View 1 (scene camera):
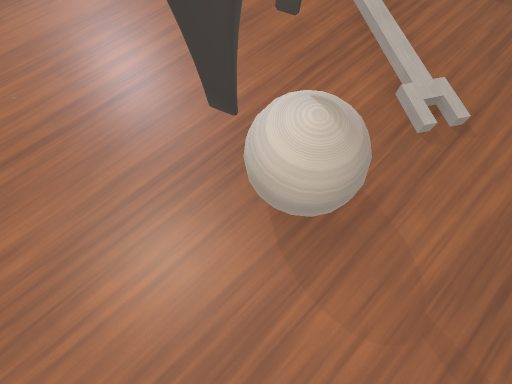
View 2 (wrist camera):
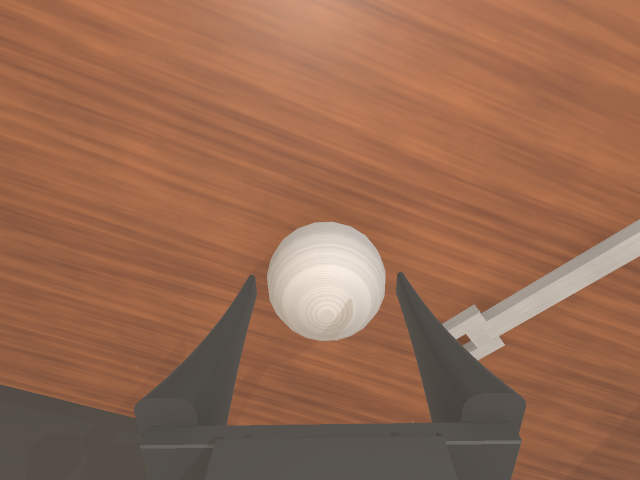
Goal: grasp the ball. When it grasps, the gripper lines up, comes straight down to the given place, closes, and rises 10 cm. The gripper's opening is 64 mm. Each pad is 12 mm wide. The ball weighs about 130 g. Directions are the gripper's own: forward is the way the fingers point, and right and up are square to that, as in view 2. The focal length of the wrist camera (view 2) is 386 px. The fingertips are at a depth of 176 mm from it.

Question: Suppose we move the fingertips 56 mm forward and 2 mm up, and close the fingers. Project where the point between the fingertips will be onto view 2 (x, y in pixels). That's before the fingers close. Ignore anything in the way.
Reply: (324, 231)

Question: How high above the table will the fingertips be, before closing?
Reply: 40 mm

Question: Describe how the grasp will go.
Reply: It slips out as the fingers close.

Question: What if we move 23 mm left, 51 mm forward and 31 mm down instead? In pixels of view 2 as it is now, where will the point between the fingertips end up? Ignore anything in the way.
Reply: (289, 286)

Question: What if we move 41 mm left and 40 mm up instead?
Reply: (225, 202)

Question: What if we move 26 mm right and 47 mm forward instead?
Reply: (370, 240)

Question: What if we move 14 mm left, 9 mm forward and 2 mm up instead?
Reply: (296, 270)

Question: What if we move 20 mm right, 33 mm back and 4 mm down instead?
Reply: (379, 337)

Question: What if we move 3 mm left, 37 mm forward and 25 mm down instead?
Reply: (320, 288)

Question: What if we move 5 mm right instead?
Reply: (336, 283)

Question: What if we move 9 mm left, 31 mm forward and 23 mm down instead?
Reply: (309, 290)
